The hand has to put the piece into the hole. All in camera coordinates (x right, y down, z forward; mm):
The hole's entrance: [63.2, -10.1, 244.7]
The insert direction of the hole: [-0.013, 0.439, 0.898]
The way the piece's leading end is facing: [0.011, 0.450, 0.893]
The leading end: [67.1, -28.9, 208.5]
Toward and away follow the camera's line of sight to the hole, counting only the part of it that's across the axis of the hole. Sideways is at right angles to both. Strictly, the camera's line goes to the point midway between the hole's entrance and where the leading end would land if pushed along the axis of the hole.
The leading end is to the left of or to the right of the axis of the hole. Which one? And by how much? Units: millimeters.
2.4 mm right
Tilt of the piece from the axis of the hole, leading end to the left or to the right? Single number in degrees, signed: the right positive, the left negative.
+2
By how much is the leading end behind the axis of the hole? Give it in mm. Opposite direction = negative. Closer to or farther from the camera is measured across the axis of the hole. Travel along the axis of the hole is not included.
+2.5
